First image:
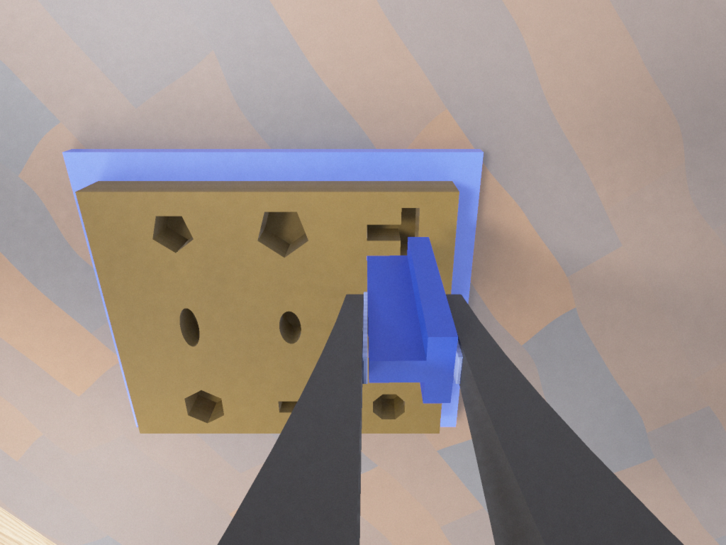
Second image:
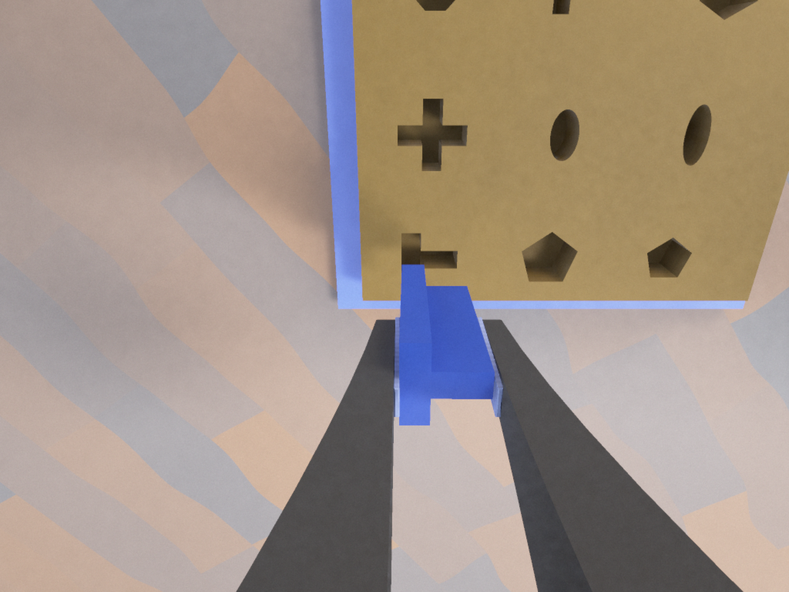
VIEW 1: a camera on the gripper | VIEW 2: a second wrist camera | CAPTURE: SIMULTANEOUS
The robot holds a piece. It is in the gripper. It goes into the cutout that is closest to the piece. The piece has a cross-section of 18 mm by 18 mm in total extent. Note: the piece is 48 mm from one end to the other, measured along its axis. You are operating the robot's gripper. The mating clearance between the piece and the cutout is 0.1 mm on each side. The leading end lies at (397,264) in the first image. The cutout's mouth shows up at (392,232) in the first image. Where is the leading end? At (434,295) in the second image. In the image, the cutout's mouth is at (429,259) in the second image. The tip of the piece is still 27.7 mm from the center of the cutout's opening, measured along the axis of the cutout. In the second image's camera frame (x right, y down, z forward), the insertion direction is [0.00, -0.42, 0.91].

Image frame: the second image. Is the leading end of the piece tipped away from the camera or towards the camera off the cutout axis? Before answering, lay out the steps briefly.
Leading end at (434,295)
30 mm back along its center line: (440,343)
If it were straight, that would be at (441,351)
The difference has a component of 8.3 px towards the camera
At about 3.84 px/mm, that's 8.3 / 3.84 = 2.2 mm
Its tail end leans asin(2.2 / 30) = 4° that way, so its leading end points away from the camera
=> Away
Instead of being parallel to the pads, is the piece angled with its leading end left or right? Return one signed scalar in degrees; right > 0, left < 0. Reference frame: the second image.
1
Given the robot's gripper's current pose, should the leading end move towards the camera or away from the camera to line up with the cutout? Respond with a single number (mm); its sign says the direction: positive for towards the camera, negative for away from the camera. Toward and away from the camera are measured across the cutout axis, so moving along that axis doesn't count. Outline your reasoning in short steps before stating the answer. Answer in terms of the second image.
The second image: leading end at (434,295), cutout at (429,259)
The first image: leading end at (397,264), cutout at (392,232)
Let g be the gap along the axis, d the offset away from the second image's camera, and s the offset to the right in the second image
s ≈ 0.0 mm
In the second image it looks 10.1 mm out along the axis: 0.36 g + 0.93 d = 10.1
In the first image it looks 9.5 mm out along the axis: 0.35 g - 0.94 d + 0.01 s = 9.5
Solving: g = 27.6 mm, d = 0.2 mm
=> 0.2
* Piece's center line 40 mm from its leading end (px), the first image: (408,347)
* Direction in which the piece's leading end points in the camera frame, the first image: [-0.01, -0.49, 0.87]
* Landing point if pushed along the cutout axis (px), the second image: (429,260)
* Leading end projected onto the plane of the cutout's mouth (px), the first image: (392,232)
